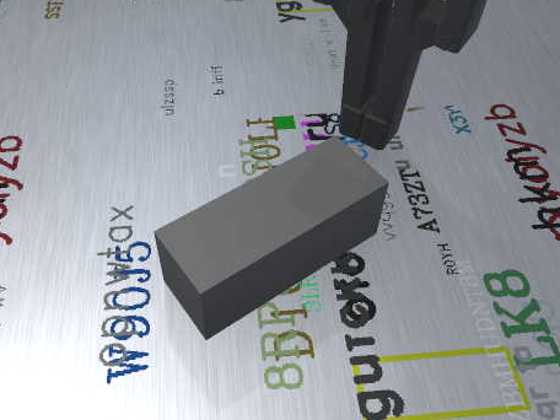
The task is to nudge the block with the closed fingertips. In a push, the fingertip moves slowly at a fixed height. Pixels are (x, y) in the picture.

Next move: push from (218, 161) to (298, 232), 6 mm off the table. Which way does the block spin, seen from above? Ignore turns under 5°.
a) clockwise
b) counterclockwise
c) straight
a
